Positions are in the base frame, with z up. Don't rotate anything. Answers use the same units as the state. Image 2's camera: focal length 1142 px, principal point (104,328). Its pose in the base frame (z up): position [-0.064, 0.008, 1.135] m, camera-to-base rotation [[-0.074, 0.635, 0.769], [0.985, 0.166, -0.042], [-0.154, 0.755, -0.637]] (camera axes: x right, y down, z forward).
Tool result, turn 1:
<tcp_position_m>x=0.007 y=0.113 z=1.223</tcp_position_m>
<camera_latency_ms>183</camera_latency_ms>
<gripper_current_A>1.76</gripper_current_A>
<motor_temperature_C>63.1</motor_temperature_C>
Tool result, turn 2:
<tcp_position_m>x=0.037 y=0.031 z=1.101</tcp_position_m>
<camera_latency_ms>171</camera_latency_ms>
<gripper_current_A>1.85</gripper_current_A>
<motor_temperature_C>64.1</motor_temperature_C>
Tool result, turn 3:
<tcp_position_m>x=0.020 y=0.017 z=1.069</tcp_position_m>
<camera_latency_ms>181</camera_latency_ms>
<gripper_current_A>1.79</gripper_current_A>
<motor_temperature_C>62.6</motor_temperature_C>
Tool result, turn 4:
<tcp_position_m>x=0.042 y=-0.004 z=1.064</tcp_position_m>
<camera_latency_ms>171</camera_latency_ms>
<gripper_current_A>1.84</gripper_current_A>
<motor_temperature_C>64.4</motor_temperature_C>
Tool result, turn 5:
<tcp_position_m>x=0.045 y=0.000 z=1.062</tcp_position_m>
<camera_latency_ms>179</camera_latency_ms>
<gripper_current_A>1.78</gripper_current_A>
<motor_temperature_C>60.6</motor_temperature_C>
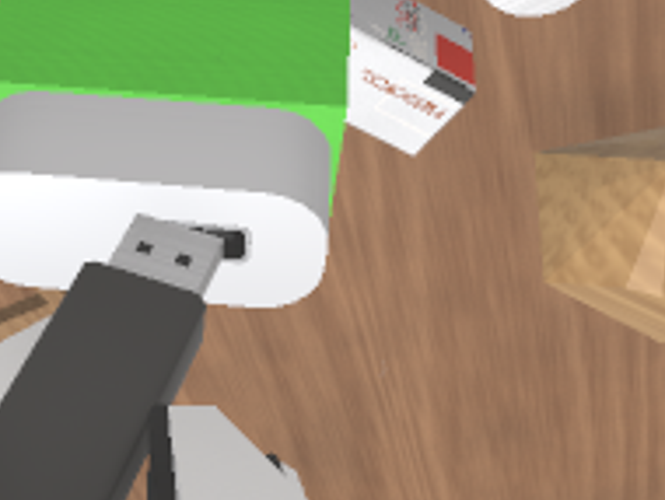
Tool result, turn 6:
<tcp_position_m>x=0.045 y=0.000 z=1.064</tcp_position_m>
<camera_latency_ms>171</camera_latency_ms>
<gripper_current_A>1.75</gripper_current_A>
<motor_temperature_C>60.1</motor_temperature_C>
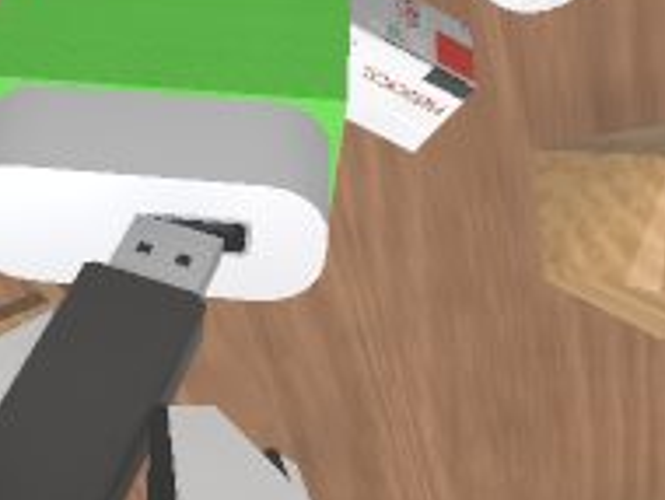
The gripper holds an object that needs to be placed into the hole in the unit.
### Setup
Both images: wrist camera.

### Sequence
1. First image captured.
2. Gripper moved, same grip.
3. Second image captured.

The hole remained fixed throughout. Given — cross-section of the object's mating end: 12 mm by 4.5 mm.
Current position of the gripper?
x=0.045 y=0.000 z=1.064

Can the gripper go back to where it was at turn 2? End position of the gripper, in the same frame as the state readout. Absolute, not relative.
x=0.037 y=0.031 z=1.101
